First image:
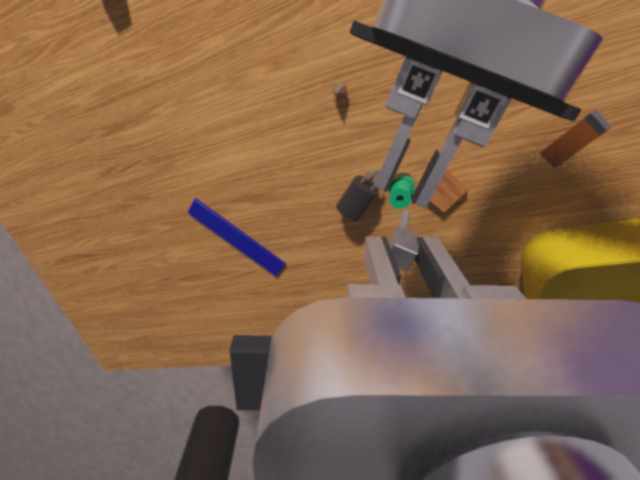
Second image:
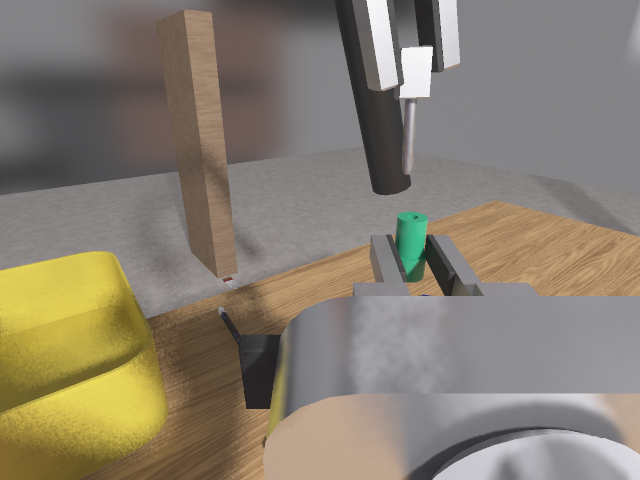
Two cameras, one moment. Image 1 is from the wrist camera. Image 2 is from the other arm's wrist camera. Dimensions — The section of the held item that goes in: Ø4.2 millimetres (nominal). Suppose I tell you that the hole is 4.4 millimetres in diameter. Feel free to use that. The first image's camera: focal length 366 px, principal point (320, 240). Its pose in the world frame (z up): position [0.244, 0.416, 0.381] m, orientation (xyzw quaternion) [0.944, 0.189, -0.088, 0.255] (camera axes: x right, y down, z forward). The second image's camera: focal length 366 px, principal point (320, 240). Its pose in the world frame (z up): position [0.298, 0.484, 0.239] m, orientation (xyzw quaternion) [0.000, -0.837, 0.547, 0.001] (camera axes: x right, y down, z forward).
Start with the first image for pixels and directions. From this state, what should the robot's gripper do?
Swing the held item's tail end 4 degrees toward the viewer, pivoting on its tip. Shift the held item 4.3 mm to the left. Then push it straight in.

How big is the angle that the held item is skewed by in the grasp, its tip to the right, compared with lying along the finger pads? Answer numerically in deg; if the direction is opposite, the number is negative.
+15

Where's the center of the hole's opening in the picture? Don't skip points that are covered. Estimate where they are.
(399, 199)

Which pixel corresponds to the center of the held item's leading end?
(406, 212)

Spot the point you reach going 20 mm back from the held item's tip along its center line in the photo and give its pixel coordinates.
(403, 231)

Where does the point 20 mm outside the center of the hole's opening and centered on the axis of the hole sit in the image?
(397, 212)

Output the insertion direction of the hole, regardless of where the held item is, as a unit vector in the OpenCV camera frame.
[0.26, -0.43, 0.86]

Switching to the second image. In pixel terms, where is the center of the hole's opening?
(412, 216)

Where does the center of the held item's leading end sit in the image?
(406, 174)

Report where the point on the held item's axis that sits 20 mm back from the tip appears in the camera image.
(409, 118)

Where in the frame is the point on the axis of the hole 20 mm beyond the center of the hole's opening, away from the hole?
(418, 167)

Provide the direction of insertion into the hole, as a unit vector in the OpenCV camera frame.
[0.00, 0.91, 0.42]

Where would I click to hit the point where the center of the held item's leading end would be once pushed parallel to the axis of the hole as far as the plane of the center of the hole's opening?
(402, 217)

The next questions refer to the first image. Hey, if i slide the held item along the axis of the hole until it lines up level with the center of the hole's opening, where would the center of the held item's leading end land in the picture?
(407, 200)

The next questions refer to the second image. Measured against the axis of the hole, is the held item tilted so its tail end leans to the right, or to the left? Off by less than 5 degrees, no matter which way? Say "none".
none

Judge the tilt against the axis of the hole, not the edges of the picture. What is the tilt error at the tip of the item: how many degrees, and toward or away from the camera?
3° toward the camera

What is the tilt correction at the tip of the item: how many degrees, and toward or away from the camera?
3° away from the camera

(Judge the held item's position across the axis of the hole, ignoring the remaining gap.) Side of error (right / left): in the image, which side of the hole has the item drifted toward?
Left

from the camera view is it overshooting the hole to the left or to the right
to the left
